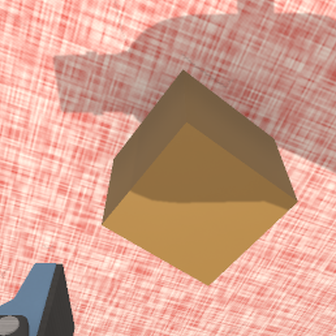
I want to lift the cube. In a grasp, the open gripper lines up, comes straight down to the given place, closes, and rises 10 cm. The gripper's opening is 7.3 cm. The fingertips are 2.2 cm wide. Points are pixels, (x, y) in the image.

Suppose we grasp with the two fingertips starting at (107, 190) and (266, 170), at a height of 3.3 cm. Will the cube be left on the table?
Yes.
